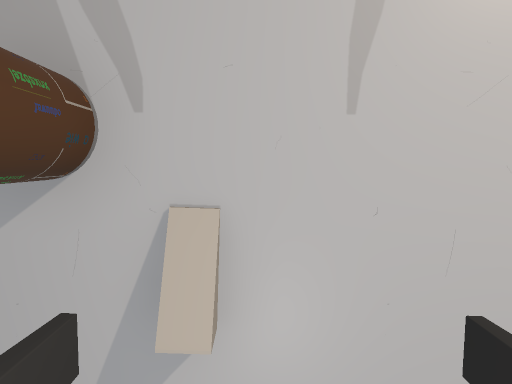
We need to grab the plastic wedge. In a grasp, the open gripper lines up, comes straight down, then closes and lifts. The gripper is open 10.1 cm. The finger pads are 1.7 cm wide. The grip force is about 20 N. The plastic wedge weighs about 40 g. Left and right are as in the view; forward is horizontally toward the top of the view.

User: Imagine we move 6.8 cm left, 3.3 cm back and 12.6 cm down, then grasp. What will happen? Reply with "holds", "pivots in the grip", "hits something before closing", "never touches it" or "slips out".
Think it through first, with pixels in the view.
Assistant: Open fingertips: [69, 291] and [233, 292]
Their height above the table: 0.8 cm
Way in: clear.
The fingers overlap it by 1.8 cm from their tips.
Width at the pads: 3.0 cm
Once gripped, the pads press on it head-on.
Weight: about 40 g
Center of mass: [190, 290], 0.2 cm horizontally from the middle of where it's gripped
The pads can hold that.
Answer: holds

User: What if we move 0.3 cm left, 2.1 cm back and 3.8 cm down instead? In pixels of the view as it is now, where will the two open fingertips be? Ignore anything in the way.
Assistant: [122, 345] and [393, 347]

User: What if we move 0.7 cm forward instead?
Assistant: [76, 319] and [465, 322]
